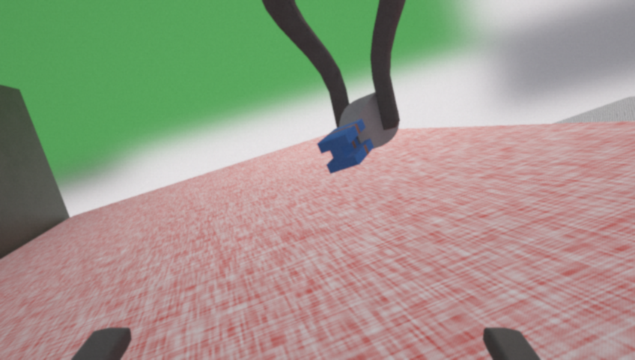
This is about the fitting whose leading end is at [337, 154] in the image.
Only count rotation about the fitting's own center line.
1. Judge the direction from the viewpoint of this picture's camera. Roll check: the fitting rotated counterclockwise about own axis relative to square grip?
Yes
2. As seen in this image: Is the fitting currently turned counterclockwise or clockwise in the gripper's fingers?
Counterclockwise
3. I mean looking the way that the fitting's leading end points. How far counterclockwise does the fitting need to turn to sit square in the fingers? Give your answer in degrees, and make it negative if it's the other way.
5
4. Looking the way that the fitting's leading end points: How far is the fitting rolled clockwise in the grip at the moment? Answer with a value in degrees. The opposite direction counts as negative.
5
